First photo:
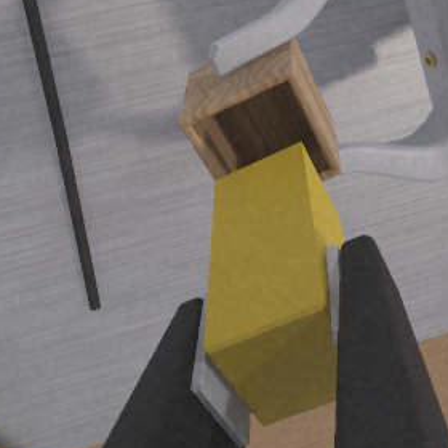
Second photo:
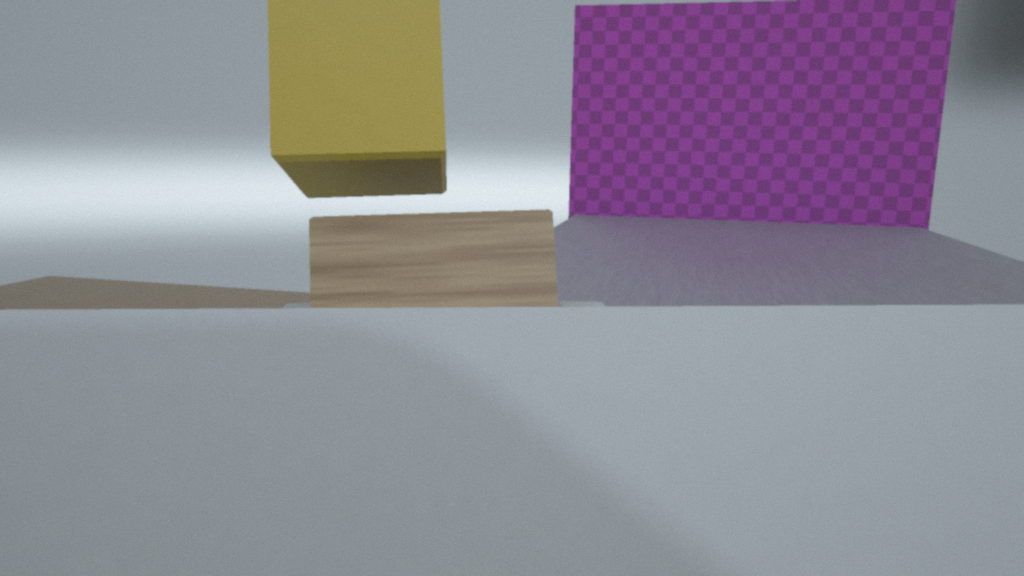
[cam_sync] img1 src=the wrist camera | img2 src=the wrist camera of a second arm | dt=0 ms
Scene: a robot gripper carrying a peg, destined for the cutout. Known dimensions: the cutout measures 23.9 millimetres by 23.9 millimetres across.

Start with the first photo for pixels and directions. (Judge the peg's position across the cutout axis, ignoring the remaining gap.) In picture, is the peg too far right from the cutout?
Yes

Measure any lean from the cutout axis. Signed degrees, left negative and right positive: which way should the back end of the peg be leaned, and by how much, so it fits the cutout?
-2°

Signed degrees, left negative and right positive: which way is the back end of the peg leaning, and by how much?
+2°

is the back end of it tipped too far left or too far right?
right

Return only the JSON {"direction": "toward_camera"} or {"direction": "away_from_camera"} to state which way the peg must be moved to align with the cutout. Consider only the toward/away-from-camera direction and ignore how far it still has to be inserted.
{"direction": "toward_camera"}
